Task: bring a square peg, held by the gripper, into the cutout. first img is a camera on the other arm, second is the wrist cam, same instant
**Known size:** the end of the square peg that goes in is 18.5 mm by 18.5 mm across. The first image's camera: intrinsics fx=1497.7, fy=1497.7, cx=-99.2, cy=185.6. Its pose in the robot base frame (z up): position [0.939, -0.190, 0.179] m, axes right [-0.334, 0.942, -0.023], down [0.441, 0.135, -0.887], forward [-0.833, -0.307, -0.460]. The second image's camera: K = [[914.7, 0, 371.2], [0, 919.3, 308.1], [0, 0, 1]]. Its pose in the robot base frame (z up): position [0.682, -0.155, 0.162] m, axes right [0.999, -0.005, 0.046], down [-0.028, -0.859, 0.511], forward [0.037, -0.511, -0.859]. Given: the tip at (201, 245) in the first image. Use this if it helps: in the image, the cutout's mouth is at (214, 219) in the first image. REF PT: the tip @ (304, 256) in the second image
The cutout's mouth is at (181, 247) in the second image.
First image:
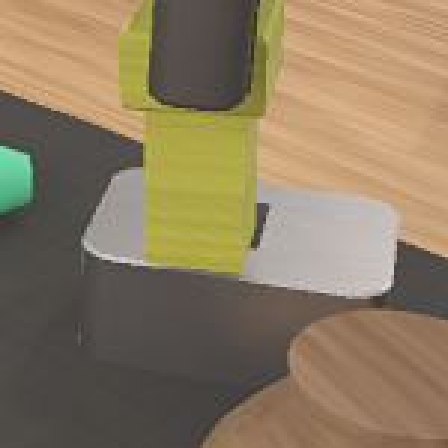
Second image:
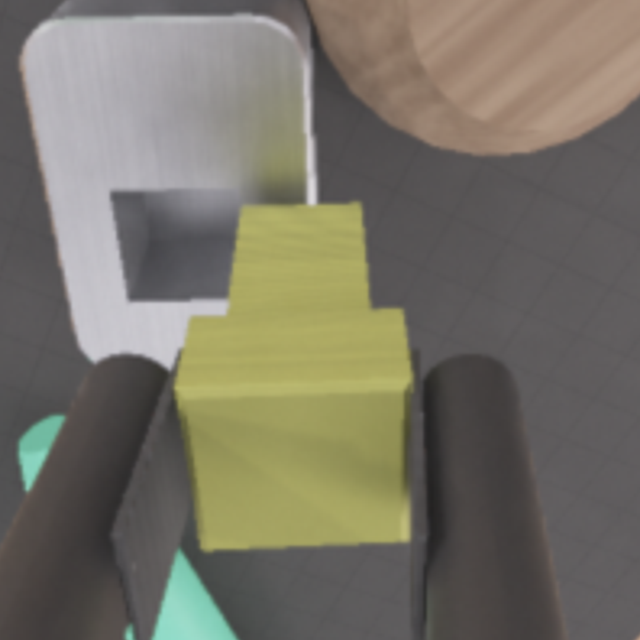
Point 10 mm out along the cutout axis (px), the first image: (218, 177)
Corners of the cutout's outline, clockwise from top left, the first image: (174, 191), (270, 204), (257, 250), (156, 235)
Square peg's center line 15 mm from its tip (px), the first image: (201, 177)
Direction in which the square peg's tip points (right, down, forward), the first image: [0.08, 0.89, 0.45]
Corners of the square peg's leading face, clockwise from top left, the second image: (241, 207), (360, 203), (362, 302), (251, 306)
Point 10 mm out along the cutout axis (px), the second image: (173, 276)
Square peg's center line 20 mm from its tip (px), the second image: (302, 328)
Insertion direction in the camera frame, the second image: [-0.05, -0.51, 0.86]
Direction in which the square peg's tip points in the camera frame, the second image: [-0.05, -0.56, 0.83]
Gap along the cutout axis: 5 mm
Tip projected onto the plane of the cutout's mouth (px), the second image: (304, 243)
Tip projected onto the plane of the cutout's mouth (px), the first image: (199, 266)

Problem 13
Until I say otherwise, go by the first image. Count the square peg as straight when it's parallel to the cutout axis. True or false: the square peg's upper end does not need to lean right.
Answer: false

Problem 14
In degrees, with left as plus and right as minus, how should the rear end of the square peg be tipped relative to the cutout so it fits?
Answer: -3°

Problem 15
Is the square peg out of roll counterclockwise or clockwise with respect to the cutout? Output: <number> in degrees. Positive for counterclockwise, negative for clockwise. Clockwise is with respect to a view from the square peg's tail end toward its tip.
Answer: 0

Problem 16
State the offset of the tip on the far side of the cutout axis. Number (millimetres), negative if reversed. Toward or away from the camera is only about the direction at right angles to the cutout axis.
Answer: -20

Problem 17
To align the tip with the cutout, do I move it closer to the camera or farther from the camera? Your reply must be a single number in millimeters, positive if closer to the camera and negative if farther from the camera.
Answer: -20

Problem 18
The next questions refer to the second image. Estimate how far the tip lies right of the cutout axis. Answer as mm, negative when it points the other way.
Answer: 20

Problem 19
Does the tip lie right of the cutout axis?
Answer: Yes
